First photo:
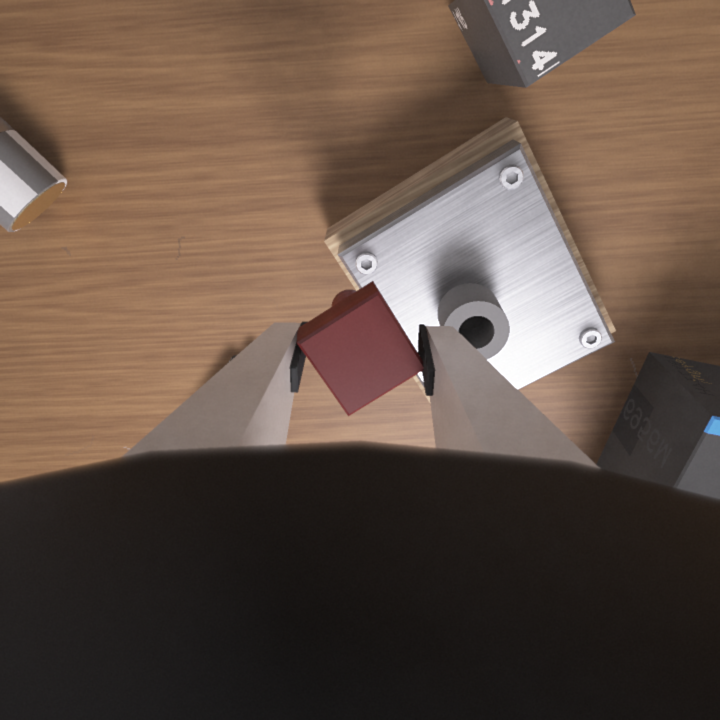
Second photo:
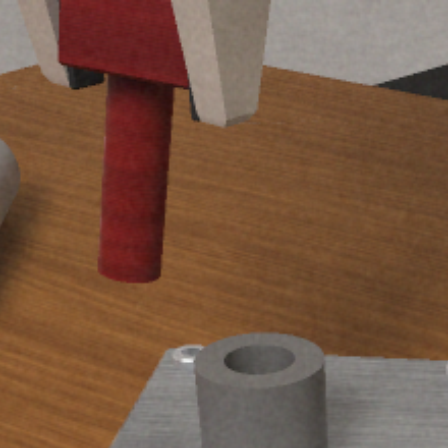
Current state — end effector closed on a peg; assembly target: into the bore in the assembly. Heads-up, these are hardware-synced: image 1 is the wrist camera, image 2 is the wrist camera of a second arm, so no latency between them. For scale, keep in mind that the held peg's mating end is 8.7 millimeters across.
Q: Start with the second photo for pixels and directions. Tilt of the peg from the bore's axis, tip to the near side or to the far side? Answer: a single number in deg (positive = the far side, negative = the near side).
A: -2
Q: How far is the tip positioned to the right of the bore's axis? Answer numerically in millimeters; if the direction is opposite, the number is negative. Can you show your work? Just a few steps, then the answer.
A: Tip at [129, 272], bore at [259, 359]
Gap along the axis ≈ 1.8 mm
Pushed straight in, it lands at [130, 284]
Its miss has a component of 120.7 px left
Scale that way ≈ 7.55 px/mm
Offset = 120.7 / 7.55 = 16.0 mm
Answer: -16.0
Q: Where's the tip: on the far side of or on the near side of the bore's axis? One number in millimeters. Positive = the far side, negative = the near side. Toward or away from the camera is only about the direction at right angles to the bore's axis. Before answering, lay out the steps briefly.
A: The second photo: tip at [129, 272], bore at [259, 359]
The first photo: tip at [349, 307], bore at [476, 332]
Let g be the gap along the axis, d the offset away from the second photo's camera, and s the offset to the right in the second photo
s ≈ -16.0 mm
In the second photo it looks 13.1 mm out along the axis: 0.91 g + 0.42 d + 0.02 s = 13.1
In the first photo it looks -16.9 mm out along the axis: 0.43 g - 0.83 d - 0.34 s = -16.9
Solving: g = 1.9 mm, d = 27.9 mm
Answer: 27.9
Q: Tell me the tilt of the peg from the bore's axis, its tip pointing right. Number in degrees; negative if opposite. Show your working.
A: Tip at [129, 272]
30 mm back along its center line: [143, 53]
If it were straight, that would be at [103, 52]
The difference has a component of 39.3 px right
At about 7.86 px/mm, that's 39.3 / 7.86 = 5.0 mm
Its tail end leans asin(5.0 / 30) = 10° that way, so its tip points left
Answer: -10
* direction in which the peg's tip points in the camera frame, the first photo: [-0.08, -0.31, 0.95]
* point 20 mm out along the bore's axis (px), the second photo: [249, 206]
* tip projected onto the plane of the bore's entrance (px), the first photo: [349, 304]
